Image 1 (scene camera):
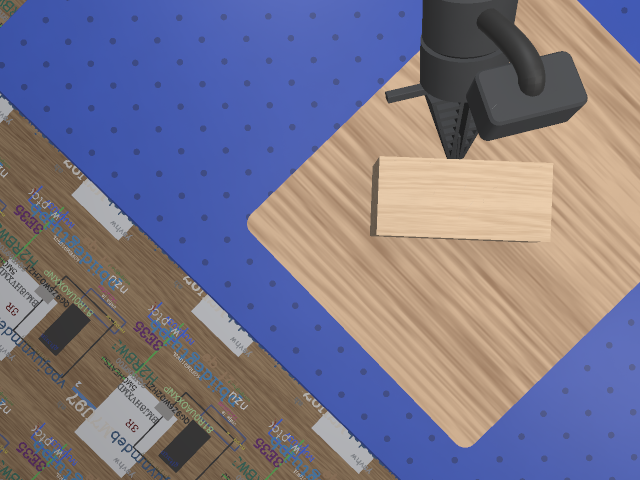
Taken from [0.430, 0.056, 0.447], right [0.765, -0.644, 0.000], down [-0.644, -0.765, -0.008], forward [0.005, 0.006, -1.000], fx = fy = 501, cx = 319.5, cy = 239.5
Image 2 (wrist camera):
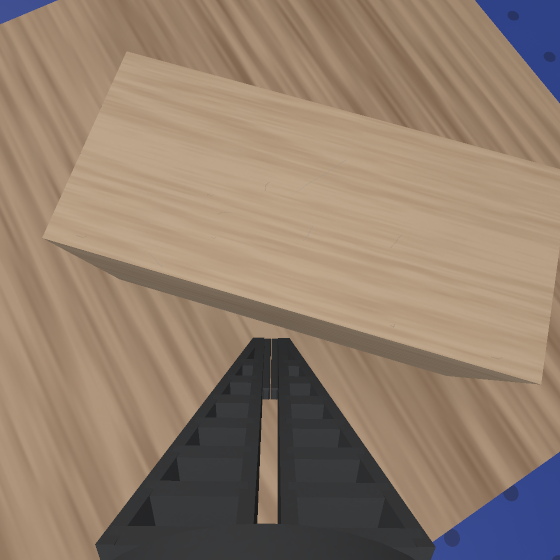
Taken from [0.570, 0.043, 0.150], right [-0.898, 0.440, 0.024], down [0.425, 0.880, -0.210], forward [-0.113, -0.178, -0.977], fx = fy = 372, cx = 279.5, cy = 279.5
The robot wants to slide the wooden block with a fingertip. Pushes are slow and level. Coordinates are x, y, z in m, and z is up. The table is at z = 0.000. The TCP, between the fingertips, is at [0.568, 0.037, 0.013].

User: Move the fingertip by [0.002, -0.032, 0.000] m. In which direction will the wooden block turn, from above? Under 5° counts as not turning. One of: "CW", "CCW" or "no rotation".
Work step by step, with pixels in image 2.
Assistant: The push goes from [271, 342] to [229, 268].
In image 2, it goes mostly up.
The center of mass is at [307, 234]. Projected to the push's height, it's at [303, 246].
The push's line passes left of the center of mass.
Pushing up, left of the center of mass, turns it clockwise.
Answer: CW

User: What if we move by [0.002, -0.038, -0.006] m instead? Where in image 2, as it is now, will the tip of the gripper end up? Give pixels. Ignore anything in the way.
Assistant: [225, 259]

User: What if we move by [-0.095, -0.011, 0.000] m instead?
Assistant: [473, 212]
